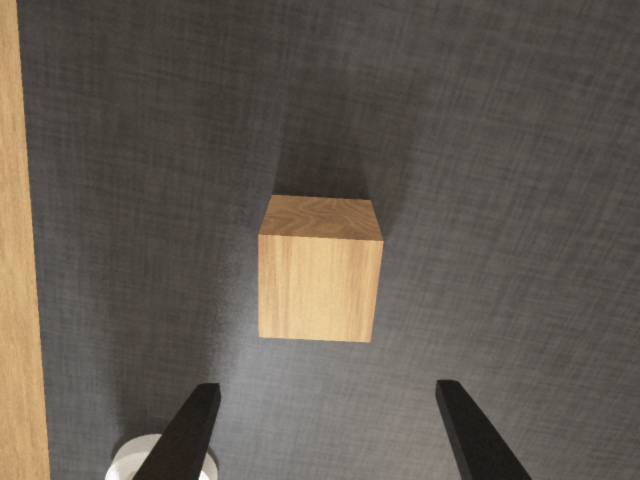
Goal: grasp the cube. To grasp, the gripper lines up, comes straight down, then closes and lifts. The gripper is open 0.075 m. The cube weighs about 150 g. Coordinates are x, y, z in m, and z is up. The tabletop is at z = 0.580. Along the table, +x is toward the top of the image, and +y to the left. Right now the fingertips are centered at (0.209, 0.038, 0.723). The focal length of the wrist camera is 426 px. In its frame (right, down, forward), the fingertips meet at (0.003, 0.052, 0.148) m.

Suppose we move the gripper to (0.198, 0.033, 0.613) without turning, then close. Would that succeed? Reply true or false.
false

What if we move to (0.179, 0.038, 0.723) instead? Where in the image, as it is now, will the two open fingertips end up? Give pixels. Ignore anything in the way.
(227, 450) and (426, 447)

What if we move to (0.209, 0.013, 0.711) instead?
(293, 367) and (495, 364)

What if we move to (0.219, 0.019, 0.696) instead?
(281, 322) and (471, 319)

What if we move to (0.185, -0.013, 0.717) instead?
(362, 428) and (559, 426)
